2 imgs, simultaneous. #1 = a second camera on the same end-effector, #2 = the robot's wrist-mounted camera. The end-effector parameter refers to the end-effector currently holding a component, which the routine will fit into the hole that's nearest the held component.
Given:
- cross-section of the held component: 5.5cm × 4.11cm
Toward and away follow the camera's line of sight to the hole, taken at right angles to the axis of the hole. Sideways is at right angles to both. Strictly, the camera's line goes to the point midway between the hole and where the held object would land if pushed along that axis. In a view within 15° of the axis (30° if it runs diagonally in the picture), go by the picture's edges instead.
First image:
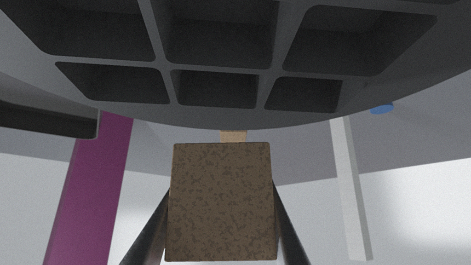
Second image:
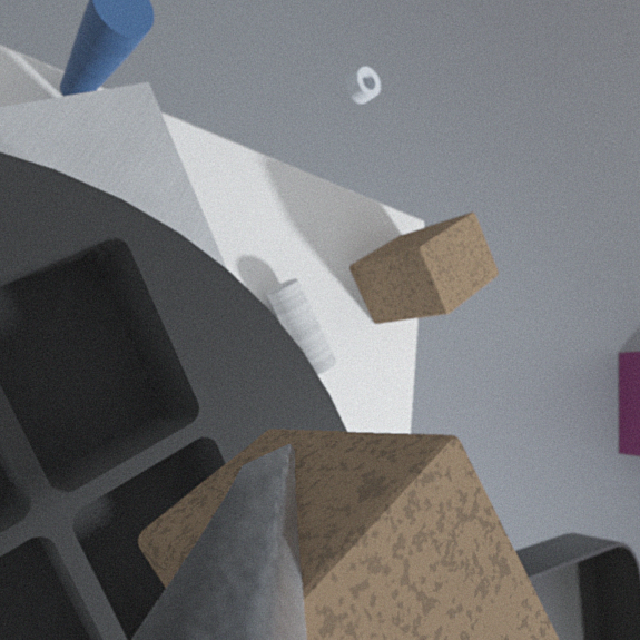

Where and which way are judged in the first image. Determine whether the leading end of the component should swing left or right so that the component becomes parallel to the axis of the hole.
Right

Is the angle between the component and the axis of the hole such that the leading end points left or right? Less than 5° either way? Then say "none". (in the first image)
none

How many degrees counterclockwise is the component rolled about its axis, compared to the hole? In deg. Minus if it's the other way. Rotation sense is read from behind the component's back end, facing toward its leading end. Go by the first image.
6

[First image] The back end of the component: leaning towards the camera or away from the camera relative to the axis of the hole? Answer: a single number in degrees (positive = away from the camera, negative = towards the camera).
0

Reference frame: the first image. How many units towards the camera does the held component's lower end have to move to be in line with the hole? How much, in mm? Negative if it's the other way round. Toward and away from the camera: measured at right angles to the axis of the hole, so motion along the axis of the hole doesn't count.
4.9

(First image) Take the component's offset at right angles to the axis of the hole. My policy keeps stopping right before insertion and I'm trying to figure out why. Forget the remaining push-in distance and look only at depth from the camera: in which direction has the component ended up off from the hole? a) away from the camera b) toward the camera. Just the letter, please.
a

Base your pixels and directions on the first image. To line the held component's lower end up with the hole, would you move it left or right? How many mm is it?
Left, 4.5 mm

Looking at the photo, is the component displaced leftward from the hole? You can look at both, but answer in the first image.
No
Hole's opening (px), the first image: [218, 91]
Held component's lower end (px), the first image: [223, 152]
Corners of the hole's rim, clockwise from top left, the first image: [168, 68], [269, 75], [256, 109], [178, 105]
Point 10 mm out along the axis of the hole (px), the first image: [218, 104]
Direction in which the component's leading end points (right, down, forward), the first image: [-0.02, -0.94, 0.35]
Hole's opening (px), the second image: [186, 560]
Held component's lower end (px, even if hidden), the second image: [265, 570]
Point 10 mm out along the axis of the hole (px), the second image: [201, 568]
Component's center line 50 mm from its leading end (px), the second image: [415, 633]
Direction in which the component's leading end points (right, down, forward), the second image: [-0.58, 0.14, 0.81]
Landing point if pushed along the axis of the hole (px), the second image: [193, 537]
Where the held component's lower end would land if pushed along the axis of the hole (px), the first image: [225, 95]
